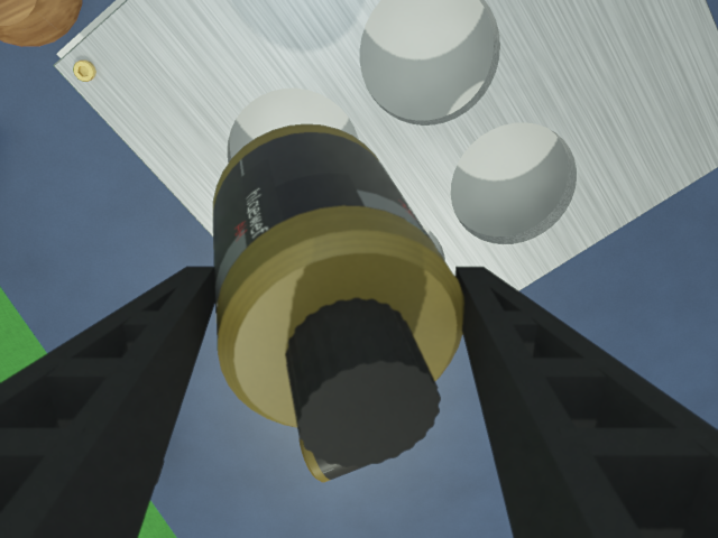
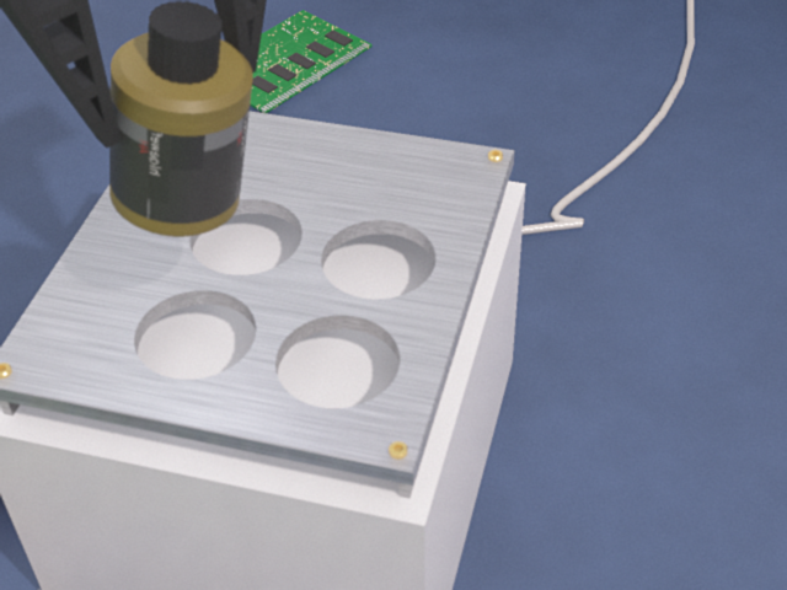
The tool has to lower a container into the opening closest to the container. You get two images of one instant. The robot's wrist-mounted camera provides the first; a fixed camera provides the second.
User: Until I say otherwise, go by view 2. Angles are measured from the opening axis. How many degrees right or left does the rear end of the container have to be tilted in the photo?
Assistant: 11° left.
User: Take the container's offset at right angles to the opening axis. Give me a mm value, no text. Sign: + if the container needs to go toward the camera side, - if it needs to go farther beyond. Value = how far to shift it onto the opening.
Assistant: 4.3
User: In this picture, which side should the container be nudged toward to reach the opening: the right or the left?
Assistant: It should be nudged toward the left.
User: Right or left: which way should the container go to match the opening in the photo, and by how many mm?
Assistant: Left, 1.7 mm
